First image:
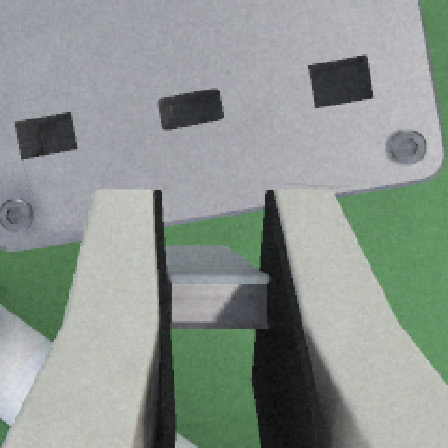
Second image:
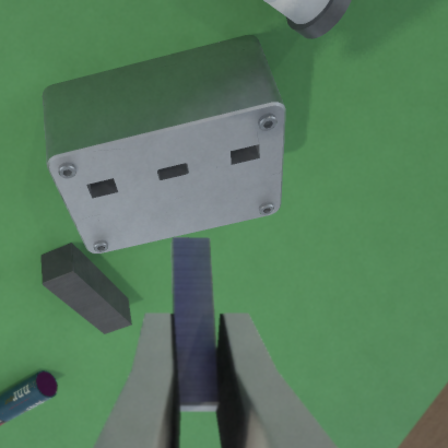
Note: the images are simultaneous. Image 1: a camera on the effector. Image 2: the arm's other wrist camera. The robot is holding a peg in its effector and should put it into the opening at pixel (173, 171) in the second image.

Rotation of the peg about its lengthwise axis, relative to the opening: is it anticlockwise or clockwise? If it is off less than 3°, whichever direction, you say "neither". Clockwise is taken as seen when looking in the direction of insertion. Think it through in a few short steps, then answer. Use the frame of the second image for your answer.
Across its leading end, its midline runs from (173, 241) to (206, 241)
Matched to the opening, that would run from (173, 243) to (206, 239)
So it's rolled about 10° clockwise
Answer: clockwise

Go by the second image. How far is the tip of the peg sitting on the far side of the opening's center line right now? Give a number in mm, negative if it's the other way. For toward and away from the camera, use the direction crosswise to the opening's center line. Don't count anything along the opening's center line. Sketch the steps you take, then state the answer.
Leading end at (190, 241), opening at (173, 171)
Gap along the axis ≈ 41.5 mm
Pushed straight in, it lands at (163, 120)
Its miss has a component of 51.6 px nearer to the camera
Scale that way ≈ 2.62 px/mm
Offset = 51.6 / 2.62 = 19.7 mm
Answer: -19.7
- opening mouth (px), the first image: (190, 109)
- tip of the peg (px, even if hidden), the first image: (188, 264)
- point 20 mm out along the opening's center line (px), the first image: (178, 103)
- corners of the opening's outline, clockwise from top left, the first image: (156, 98), (219, 87), (224, 119), (162, 130)
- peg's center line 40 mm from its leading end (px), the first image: (218, 301)
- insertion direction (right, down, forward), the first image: [0.15, -0.04, 0.99]
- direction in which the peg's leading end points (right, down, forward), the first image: [0.00, -0.03, 1.00]
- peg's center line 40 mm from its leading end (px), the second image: (196, 403)
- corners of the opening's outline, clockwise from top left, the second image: (156, 169), (187, 162), (189, 173), (159, 180)
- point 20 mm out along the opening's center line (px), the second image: (184, 222)
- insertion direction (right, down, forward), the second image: [-0.14, -0.86, 0.49]
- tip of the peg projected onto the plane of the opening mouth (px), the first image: (212, 240)

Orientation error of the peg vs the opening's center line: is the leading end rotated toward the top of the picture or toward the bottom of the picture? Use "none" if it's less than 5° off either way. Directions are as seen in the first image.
none

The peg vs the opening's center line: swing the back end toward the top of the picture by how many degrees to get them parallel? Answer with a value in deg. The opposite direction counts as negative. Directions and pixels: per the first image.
-1
